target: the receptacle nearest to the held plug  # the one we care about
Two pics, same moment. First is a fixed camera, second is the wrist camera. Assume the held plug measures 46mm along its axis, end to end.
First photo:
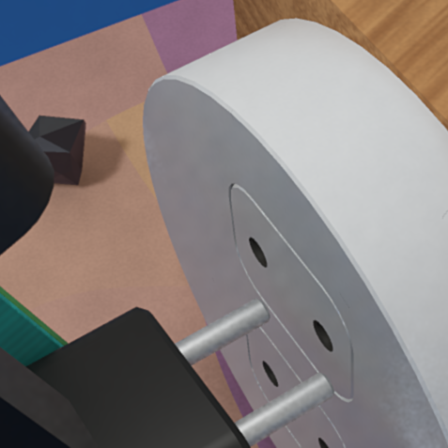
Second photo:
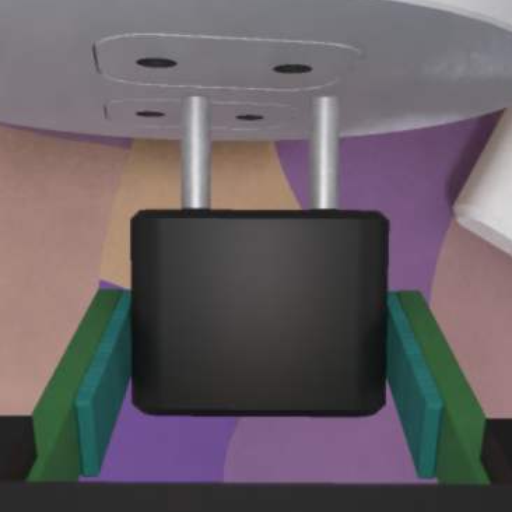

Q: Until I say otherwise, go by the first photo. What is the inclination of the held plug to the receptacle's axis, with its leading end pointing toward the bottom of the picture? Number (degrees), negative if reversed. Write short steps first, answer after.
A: Leading end at [295, 344]
30 mm back along its center line: [128, 442]
If it were straight, that would be at [128, 442]
The difference has a component of 0.0 px toward the top of the picture
At about 6.68 px/mm, that's 0.0 / 6.68 = 0.0 mm
Its back end leans asin(0.0 / 30) = 0° that way
Final answer: 0
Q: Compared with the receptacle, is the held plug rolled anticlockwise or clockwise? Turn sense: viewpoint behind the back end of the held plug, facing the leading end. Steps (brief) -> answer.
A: Across its leading end, its midline runs from [258, 300] to [335, 392]
Matched to the receptacle, that would run from [256, 293] to [336, 399]
So it's rolled about 9° anticlockwise
Final answer: anticlockwise
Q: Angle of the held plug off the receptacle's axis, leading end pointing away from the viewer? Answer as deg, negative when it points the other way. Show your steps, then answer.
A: If it were straight, the held plug would be seen about 75° from end-on
It's seen about 75° from end-on
Its back end leans 75 - 75 = 0°
Final answer: 0
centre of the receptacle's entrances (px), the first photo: [289, 293]
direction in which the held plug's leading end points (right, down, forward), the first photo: [0.83, -0.44, 0.33]
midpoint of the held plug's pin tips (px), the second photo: [260, 96]
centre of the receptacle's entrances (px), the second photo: [225, 66]
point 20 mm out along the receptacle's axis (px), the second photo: [225, 211]
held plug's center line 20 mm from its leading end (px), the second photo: [259, 233]
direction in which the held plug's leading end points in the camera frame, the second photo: [0.01, -1.00, -0.09]
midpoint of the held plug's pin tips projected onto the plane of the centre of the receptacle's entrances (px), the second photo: [260, 76]
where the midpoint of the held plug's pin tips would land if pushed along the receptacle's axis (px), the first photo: [310, 336]
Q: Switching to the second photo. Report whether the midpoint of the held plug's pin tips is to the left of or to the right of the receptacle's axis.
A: right
